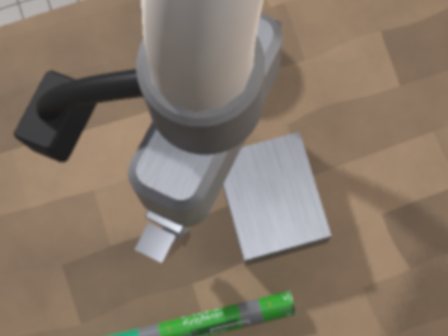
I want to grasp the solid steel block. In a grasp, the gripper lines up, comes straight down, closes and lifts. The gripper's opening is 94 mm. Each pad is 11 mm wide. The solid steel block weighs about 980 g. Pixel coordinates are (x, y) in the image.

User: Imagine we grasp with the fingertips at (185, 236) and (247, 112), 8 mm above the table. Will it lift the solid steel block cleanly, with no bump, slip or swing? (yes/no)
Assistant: no
